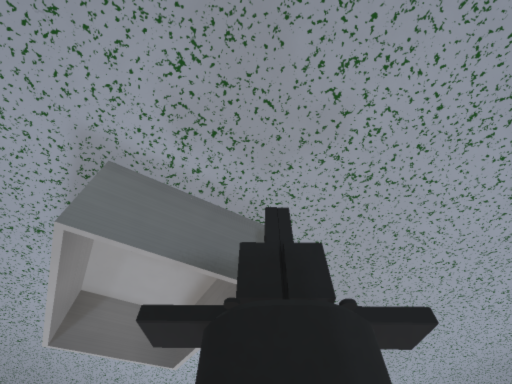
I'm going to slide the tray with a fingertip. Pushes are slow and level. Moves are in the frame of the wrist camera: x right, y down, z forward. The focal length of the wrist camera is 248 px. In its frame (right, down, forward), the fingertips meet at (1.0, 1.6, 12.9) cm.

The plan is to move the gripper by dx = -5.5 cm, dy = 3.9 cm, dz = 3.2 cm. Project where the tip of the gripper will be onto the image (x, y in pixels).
(187, 277)

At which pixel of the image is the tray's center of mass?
(152, 280)

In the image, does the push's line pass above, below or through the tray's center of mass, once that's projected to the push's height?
Through it

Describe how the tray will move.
It slides along with almost no turn.

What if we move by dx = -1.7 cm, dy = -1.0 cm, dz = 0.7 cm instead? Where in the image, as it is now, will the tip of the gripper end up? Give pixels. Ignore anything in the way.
(244, 203)

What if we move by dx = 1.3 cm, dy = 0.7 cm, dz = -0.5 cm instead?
(301, 239)

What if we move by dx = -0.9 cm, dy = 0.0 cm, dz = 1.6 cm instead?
(258, 219)
